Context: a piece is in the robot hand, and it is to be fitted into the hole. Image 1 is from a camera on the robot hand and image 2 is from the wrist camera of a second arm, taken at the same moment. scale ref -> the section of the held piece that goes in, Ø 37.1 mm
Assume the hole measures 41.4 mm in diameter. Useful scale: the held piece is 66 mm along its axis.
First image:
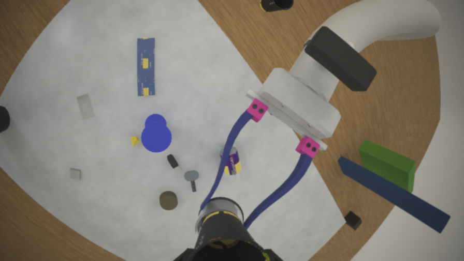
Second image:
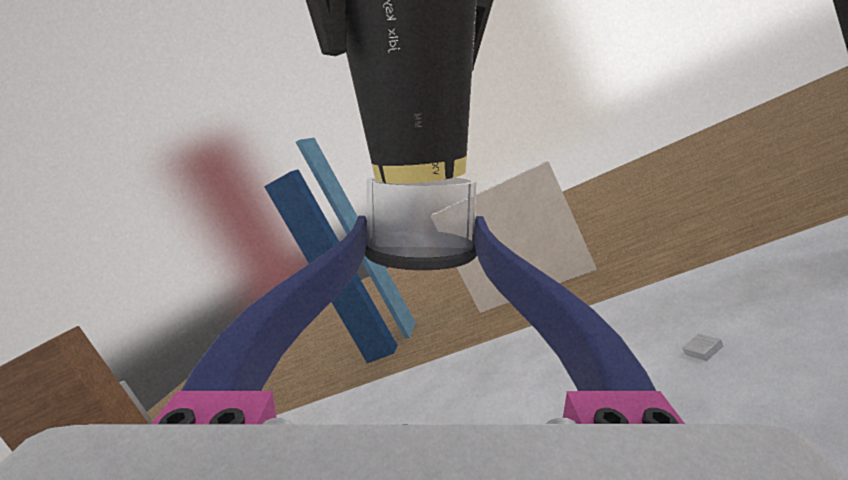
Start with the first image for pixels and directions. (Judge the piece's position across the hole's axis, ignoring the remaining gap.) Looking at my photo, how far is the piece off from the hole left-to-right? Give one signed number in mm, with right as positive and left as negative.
+2 mm

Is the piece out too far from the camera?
No

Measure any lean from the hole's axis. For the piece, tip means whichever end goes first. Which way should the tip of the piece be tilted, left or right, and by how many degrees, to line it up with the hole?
Right, 7 degrees

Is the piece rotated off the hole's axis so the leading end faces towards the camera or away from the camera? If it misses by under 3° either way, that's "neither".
neither
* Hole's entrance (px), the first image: [219, 230]
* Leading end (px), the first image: [221, 229]
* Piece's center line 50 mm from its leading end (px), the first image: [226, 259]
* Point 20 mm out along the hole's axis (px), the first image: [217, 241]
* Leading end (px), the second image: [420, 175]
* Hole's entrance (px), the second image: [421, 179]
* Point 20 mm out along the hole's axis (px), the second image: [422, 130]
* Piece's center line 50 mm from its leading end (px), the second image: [409, 42]
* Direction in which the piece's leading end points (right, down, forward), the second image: [0.08, 0.95, 0.29]
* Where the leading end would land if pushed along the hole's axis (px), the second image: [420, 180]
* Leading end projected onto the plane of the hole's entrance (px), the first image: [222, 228]

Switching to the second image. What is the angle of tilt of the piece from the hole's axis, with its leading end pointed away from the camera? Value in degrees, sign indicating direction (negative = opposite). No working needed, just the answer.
4

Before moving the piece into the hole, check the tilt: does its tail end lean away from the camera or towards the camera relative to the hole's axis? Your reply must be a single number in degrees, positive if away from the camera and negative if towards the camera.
-4
